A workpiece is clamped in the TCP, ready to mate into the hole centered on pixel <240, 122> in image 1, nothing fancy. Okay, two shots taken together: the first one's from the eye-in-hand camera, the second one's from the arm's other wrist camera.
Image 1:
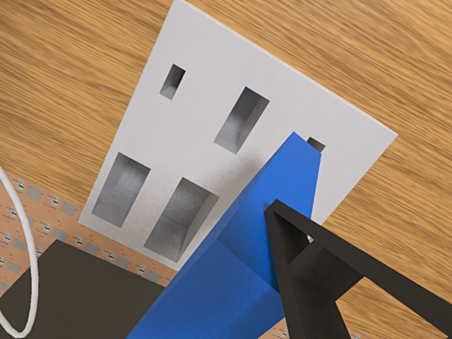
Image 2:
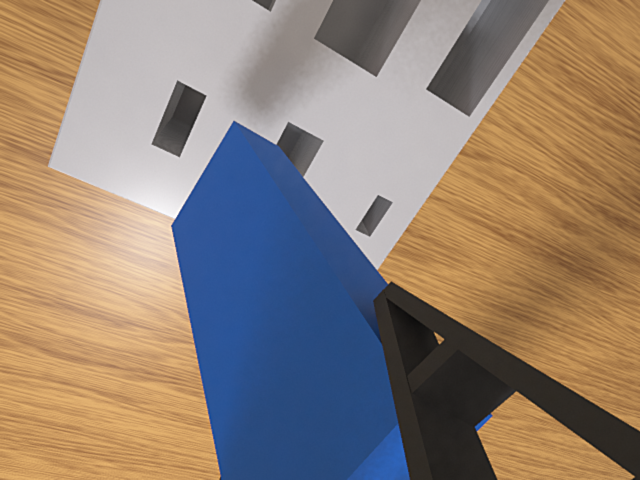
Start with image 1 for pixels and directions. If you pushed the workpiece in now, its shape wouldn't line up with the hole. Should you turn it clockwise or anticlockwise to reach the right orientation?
Turn it anticlockwise.

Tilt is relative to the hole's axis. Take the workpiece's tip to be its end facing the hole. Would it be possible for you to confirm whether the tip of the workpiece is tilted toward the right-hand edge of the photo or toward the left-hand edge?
It is tilted toward the right-hand edge.

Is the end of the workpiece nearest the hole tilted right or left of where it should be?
right

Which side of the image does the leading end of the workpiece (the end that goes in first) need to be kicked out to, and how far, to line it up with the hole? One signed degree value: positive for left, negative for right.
13.5°

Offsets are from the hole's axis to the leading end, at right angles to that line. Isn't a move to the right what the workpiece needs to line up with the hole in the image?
No

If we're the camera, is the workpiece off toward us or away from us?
away from us

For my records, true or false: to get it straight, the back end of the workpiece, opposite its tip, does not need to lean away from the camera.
False

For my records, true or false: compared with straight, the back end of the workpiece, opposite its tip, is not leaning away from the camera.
True

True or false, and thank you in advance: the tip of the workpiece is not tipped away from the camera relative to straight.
False
